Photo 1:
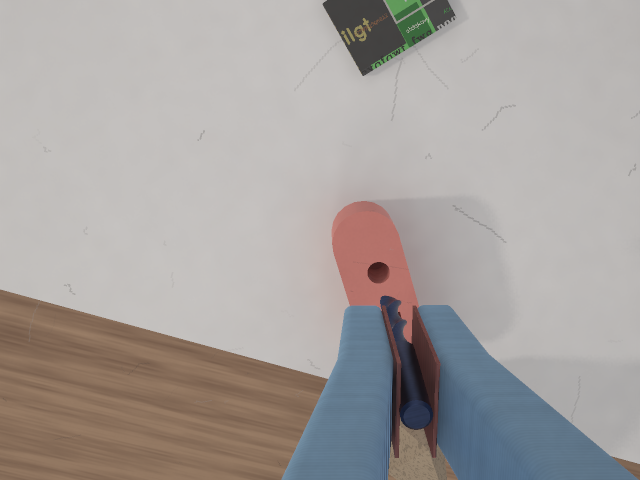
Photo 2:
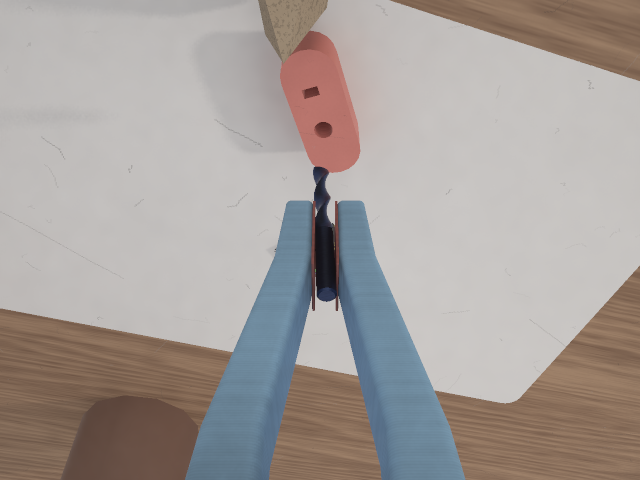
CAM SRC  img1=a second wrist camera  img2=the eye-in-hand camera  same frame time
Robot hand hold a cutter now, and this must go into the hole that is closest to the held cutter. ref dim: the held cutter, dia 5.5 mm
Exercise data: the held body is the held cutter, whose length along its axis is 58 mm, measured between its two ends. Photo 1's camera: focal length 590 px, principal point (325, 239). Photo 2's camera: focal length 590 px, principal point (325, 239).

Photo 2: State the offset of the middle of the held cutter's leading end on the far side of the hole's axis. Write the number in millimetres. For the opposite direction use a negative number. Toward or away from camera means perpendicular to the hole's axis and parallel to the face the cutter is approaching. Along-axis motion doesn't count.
0.4
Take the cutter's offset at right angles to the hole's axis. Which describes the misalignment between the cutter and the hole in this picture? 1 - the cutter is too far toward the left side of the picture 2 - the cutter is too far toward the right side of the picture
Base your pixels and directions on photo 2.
1
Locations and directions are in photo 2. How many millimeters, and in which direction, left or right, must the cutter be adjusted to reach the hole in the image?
0.7 mm, right
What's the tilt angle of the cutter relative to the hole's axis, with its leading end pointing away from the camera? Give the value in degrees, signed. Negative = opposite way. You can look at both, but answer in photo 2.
-1
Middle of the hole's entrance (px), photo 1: (378, 272)
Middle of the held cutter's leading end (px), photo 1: (390, 301)
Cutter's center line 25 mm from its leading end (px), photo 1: (399, 339)
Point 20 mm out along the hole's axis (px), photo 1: (385, 295)
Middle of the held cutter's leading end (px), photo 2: (321, 170)
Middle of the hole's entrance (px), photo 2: (323, 130)
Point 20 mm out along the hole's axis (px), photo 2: (323, 159)
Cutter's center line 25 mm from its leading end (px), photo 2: (323, 217)
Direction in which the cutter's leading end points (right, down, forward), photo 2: [-0.03, -0.67, 0.74]
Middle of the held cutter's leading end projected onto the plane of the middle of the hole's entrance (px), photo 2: (321, 130)
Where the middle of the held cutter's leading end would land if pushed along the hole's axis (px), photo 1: (381, 271)
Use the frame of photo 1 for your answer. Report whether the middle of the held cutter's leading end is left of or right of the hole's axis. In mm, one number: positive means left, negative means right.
-0.8
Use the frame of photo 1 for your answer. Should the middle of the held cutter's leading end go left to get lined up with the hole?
Yes
